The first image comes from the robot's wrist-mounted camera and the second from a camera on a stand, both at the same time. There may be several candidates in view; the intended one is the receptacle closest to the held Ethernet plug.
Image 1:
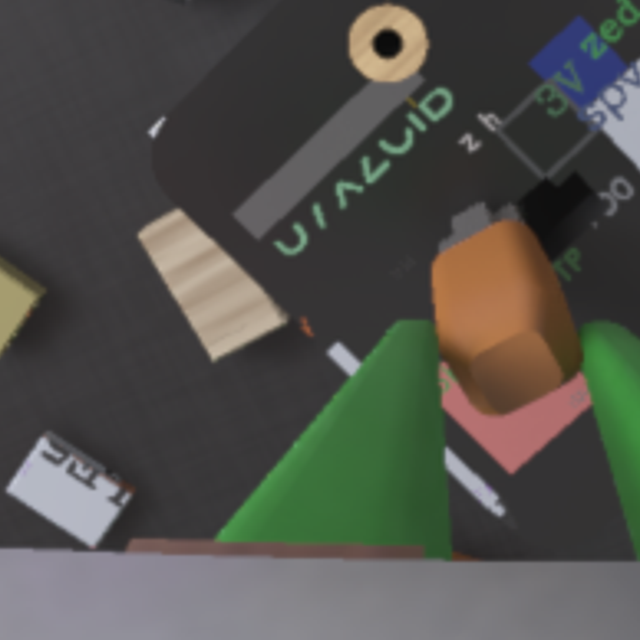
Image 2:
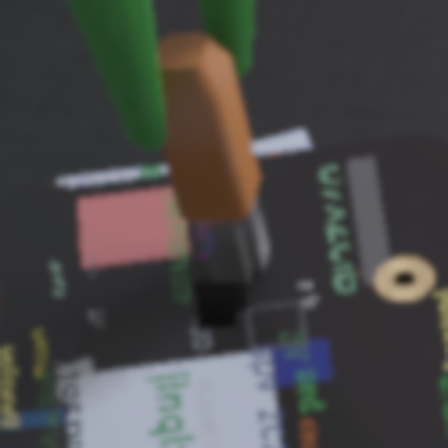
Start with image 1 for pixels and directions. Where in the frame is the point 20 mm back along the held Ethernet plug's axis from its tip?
(497, 290)
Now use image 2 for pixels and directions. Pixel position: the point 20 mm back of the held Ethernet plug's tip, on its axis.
(214, 175)
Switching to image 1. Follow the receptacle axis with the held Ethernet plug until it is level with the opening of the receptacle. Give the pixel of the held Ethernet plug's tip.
(486, 242)
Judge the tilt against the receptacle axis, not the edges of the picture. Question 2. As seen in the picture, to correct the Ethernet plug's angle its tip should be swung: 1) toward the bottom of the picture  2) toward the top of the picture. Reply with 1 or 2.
1
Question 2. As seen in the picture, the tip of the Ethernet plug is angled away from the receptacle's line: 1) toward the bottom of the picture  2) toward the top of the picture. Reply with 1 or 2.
2
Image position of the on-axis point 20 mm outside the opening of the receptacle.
(575, 252)
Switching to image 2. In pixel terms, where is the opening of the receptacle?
(214, 303)
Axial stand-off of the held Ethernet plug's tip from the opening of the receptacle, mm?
1 mm
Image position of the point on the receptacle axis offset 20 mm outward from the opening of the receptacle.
(199, 221)
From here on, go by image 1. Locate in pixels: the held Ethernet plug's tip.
(487, 242)
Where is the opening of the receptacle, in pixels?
(560, 219)
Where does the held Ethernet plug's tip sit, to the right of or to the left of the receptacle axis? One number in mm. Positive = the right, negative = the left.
-10
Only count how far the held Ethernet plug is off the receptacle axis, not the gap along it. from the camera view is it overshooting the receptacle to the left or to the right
to the left
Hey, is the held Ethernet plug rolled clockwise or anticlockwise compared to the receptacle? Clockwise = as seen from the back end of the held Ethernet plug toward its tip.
clockwise
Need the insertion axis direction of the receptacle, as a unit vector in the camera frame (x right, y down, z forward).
[0.06, -0.27, 0.96]
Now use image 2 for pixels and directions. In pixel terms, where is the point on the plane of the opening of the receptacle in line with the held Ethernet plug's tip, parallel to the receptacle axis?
(236, 262)
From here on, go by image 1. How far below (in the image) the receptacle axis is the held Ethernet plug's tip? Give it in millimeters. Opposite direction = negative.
3
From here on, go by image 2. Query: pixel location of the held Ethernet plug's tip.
(236, 260)
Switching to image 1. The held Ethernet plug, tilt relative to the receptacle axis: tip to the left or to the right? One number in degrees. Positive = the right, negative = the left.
-1.2
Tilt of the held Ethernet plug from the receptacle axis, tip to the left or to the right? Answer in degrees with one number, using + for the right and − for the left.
-1.2
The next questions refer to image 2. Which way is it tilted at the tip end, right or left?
right
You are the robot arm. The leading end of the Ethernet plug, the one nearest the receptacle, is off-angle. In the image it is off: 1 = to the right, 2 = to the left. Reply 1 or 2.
1
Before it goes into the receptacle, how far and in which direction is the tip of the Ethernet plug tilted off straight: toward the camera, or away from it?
2.5° toward the camera
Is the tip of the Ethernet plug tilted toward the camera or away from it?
toward
